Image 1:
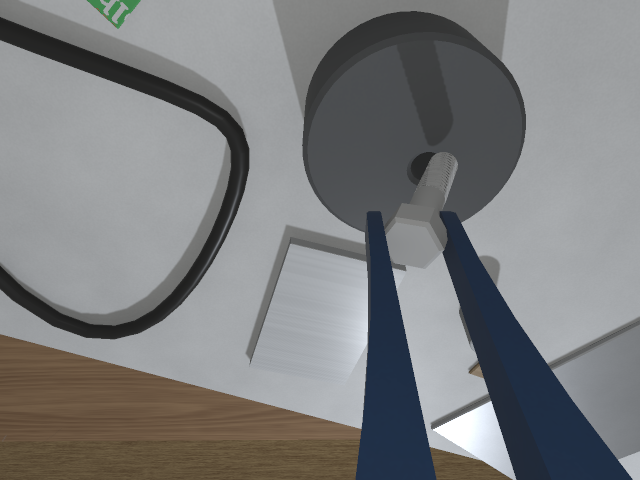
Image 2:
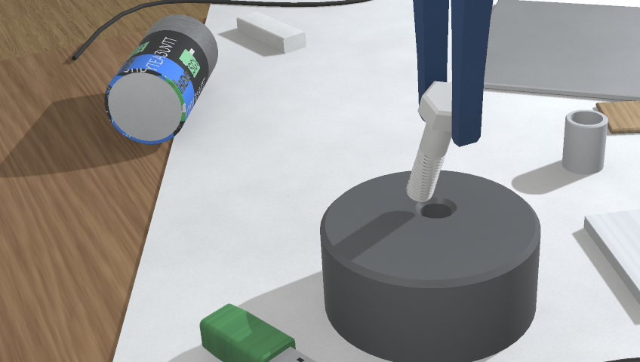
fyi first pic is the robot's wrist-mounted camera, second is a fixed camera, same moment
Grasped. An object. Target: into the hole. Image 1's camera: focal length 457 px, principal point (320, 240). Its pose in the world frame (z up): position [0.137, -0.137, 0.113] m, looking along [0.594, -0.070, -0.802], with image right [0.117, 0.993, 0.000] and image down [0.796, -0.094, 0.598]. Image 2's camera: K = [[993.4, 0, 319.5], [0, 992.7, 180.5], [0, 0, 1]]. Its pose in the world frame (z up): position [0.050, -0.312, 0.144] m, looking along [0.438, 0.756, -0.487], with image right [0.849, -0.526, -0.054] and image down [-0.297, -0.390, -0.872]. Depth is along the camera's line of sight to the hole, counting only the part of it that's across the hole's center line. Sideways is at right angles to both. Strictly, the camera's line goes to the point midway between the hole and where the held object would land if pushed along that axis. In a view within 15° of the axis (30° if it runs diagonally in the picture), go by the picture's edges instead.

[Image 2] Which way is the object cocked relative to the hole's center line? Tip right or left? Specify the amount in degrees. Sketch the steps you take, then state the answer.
Tip at (419, 192)
30 mm back along its center line: (441, 121)
If it were straight, that would be at (418, 98)
The difference has a component of 23.2 px right
At about 3.69 px/mm, that's 23.2 / 3.69 = 6.3 mm
Its rear end leans asin(6.3 / 30) = 12° that way, so its tip points left
=> Left, 12°

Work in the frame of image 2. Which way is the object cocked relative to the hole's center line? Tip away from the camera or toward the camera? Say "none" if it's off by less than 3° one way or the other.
Away

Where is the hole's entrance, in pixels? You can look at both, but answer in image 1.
(427, 168)

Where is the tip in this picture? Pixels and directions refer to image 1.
(443, 164)

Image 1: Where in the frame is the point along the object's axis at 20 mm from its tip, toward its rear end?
(428, 200)

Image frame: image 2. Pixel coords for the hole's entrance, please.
(436, 207)

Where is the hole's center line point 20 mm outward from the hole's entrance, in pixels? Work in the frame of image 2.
(436, 147)

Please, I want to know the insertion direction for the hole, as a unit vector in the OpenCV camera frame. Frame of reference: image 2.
[0.05, 0.87, 0.49]

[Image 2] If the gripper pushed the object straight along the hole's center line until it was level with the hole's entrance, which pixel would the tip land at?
(419, 206)

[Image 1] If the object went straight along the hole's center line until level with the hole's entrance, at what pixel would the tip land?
(440, 156)
